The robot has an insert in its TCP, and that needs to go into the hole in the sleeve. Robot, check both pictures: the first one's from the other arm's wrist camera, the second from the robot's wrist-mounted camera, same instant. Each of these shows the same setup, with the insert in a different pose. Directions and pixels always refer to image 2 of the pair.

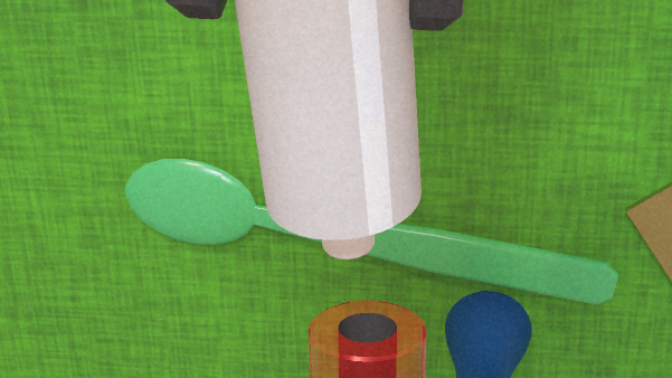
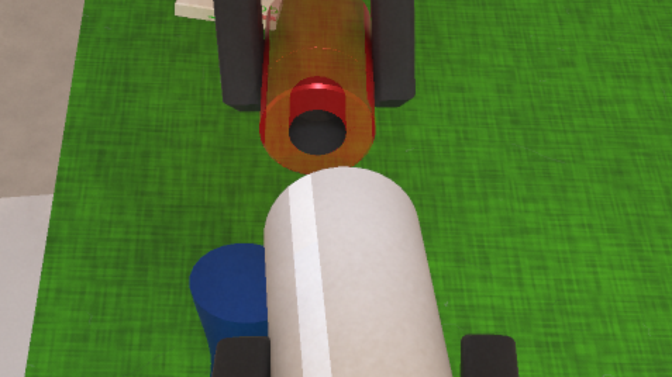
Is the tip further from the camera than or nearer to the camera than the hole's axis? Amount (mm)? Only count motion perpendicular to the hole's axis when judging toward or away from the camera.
further, 3.4 mm
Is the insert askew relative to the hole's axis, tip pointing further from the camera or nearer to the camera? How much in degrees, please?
further, 9°
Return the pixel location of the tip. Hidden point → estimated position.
(337, 202)
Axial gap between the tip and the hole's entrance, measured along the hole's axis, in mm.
9.5 mm

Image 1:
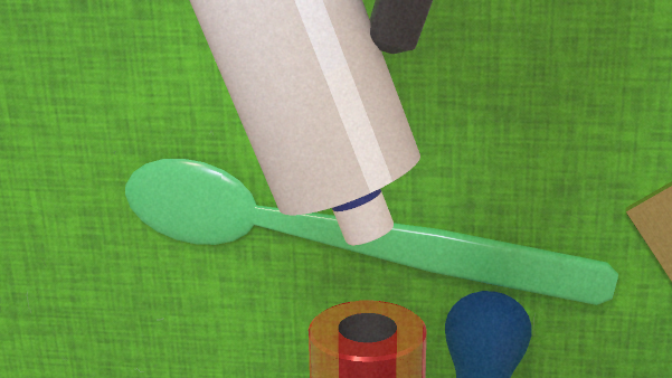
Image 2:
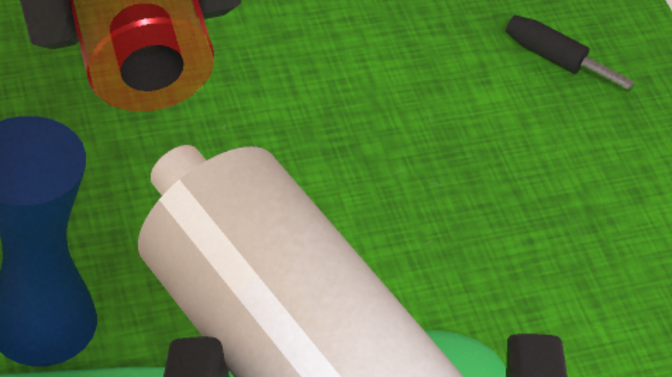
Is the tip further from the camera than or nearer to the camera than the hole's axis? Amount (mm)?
further, 5.6 mm
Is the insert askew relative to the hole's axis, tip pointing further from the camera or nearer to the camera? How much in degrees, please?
nearer, 9°
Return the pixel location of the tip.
(173, 164)
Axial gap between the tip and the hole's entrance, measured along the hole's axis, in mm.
10.0 mm
